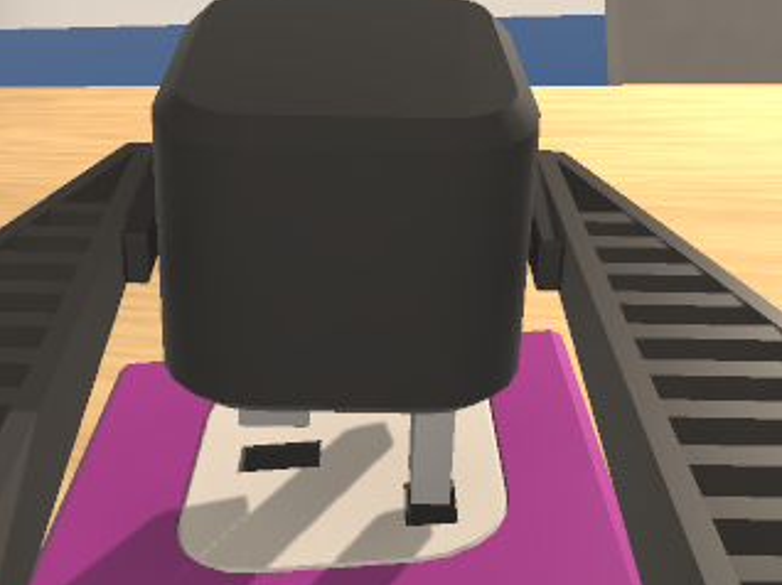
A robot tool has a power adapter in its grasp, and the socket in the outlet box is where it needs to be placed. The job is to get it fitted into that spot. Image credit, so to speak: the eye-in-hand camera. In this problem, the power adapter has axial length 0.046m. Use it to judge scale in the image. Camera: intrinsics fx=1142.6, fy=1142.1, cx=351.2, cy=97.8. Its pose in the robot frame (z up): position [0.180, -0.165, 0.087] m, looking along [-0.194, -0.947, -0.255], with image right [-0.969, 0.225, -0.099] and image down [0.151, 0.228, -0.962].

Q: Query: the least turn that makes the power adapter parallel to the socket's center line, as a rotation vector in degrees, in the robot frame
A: [9, 5, 0]
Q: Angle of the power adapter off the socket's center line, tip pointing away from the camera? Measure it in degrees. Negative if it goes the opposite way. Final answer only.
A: 8
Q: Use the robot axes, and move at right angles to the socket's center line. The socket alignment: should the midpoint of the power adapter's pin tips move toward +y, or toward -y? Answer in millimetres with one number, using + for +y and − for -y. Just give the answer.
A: 0.0
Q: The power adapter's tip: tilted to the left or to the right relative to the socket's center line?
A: Left
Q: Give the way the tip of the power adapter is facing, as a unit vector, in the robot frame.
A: [0.09, -0.15, -0.99]
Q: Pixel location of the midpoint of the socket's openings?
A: (344, 451)
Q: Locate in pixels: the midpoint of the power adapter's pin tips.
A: (340, 419)
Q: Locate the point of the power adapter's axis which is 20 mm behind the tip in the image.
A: (343, 268)
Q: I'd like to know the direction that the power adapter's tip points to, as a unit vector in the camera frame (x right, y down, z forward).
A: [-0.02, 0.93, 0.37]
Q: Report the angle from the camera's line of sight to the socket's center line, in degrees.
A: 58
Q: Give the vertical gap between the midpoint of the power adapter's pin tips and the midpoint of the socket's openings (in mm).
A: 4.1
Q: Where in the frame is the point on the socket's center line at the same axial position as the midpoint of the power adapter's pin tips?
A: (340, 419)
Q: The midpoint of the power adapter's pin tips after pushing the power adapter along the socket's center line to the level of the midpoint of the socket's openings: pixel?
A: (343, 451)
